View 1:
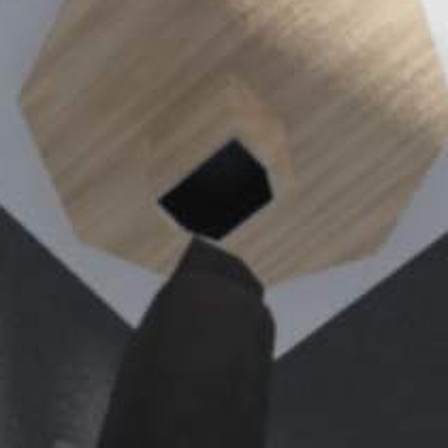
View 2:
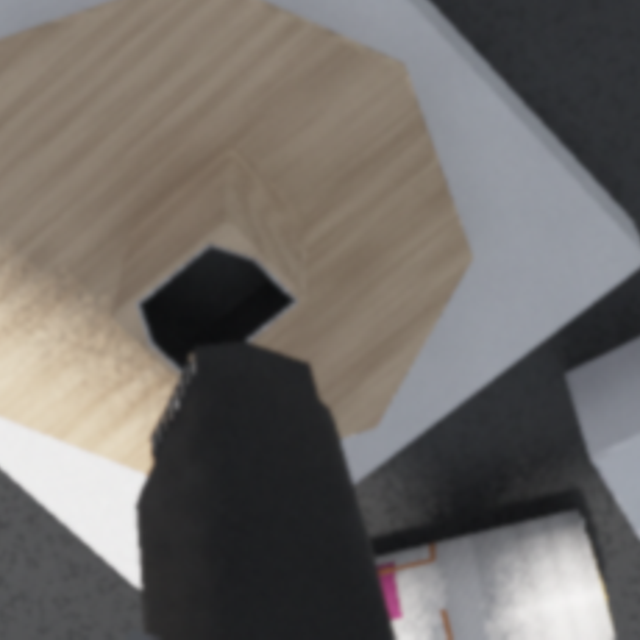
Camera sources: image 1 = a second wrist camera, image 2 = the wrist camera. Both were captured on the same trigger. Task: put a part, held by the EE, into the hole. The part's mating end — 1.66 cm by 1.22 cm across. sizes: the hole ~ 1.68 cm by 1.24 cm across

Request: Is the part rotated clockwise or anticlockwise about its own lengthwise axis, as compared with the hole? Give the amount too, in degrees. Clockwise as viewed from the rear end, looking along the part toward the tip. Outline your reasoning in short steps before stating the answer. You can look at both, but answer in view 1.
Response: Across its tip, its midline runs from (168, 279) to (246, 318)
Matched to the hole, that would run from (178, 268) to (236, 329)
So it's rolled about 22° anticlockwise
Final answer: Anticlockwise, 22°

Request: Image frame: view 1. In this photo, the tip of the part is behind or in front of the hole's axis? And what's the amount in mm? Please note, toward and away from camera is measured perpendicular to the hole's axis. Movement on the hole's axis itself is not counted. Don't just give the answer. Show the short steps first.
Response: View 1: tip at (207, 298), hole at (220, 195)
View 2: tip at (224, 407), hole at (209, 308)
Let g be the gap along the axis, d the offset away from view 1's camera, and s the offset to the right in view 1
s ≈ -2.8 mm
In view 1 it looks 13.9 mm out along the axis: 0.51 g + 0.86 d + 0.01 s = 13.9
In view 2 it looks 10.0 mm out along the axis: 0.51 g - 0.85 d + 0.13 s = 10.0
Solving: g = 23.8 mm, d = 2.1 mm
Final answer: Behind, 2.1 mm
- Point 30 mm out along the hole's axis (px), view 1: (228, 311)
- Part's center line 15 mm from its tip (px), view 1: (193, 367)
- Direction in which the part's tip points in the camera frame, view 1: [0.13, -0.29, 0.95]
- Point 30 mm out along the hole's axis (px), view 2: (196, 460)
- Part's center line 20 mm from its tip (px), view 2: (246, 533)
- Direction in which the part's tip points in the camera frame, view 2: [-0.15, -0.33, 0.93]
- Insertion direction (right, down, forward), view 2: [-0.01, -0.31, 0.95]
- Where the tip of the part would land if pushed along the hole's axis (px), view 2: (231, 292)
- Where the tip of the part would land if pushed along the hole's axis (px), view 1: (203, 207)

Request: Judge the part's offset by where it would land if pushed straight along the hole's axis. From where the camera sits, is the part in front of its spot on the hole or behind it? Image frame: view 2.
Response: in front

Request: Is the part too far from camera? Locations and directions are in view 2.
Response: No
